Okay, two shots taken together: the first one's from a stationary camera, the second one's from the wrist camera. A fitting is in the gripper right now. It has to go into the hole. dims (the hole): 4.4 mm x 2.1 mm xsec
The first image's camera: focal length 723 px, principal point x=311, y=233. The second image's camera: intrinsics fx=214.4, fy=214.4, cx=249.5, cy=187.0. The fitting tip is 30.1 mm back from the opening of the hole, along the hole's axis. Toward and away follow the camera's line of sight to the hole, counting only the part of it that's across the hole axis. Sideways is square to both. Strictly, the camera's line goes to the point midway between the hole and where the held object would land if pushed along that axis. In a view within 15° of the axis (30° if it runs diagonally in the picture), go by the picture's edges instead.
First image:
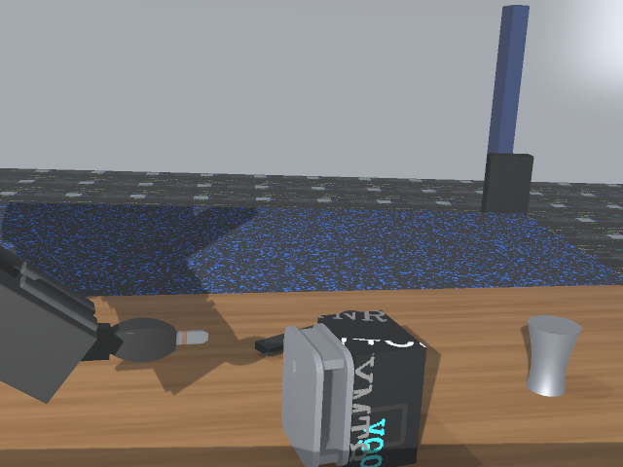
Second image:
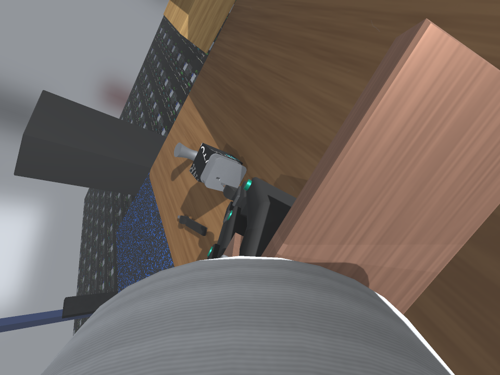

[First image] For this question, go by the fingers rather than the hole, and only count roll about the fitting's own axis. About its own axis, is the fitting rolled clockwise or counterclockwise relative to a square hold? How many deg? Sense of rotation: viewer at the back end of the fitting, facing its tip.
Can't tell exactly from this view: probably between 12 degrees clockwise and 23 degrees counterclockwise. A closer look or another angle would help.
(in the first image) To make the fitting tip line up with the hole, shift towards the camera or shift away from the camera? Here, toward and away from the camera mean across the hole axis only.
Away
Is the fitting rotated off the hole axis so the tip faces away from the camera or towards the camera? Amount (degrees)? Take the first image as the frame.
Away, 5 degrees
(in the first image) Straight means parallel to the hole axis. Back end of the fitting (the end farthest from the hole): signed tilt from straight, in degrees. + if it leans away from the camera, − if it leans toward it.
-5°
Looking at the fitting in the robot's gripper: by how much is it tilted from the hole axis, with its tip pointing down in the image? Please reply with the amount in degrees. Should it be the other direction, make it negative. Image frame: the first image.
+3
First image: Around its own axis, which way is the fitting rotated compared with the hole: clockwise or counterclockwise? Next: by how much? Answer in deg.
Hard to tell from this view: somewhere between 21 degrees clockwise and 14 degrees counterclockwise. A closer look or another angle would help.
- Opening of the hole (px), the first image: x=294, y=366
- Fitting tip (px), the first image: x=207, y=336
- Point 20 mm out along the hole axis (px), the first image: x=234, y=373
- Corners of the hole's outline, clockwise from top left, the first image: x=293, y=359, x=295, y=362, x=295, y=374, x=293, y=371
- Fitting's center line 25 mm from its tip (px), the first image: x=121, y=340
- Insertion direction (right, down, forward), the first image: [0.94, -0.05, 0.34]
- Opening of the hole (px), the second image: x=218, y=178
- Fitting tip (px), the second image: x=222, y=183
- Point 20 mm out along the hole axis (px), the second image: x=228, y=188
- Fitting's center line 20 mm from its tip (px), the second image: x=233, y=193
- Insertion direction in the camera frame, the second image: [-0.55, -0.48, 0.69]
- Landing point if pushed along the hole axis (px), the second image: x=207, y=167
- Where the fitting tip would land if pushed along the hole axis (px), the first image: x=303, y=327
